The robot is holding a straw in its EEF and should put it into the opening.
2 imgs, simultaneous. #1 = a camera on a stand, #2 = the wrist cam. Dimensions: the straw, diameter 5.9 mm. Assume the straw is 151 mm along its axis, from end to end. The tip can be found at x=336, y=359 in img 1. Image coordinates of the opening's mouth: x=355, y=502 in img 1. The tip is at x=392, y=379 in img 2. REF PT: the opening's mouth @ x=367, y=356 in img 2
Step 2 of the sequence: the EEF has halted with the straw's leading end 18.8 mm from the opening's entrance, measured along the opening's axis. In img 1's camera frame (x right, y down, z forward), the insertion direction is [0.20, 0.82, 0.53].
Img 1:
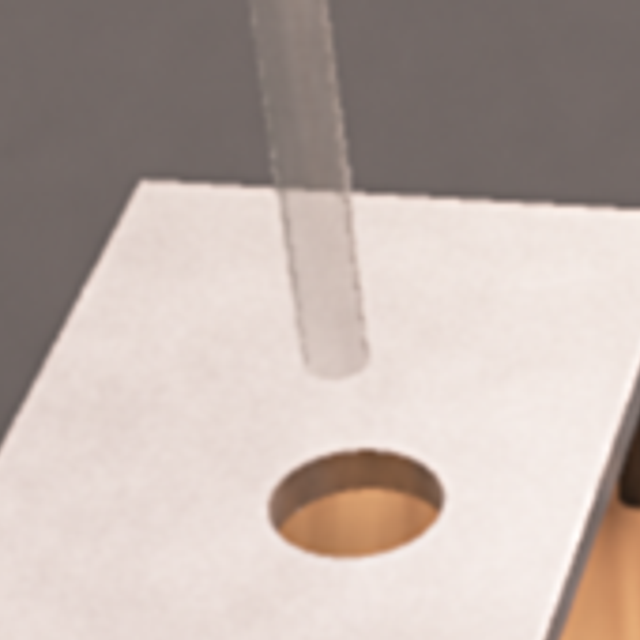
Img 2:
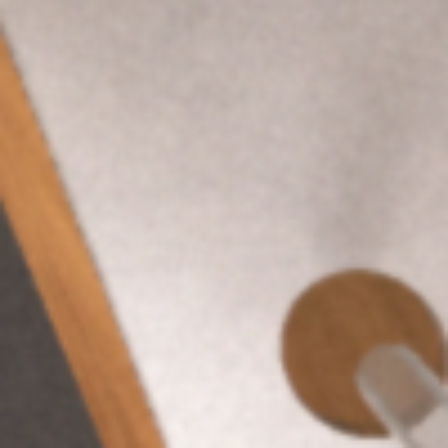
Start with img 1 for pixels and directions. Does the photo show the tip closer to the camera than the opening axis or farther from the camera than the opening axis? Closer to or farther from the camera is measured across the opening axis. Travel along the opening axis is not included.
Closer
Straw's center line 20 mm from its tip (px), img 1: x=309, y=163
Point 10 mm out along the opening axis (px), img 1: x=343, y=412
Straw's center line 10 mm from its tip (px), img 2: x=424, y=417
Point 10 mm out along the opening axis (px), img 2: x=395, y=390
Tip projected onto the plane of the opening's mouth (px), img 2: x=338, y=316
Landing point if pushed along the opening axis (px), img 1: x=359, y=532

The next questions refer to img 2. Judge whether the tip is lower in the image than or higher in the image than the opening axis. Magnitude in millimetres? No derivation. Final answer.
3.9 mm higher
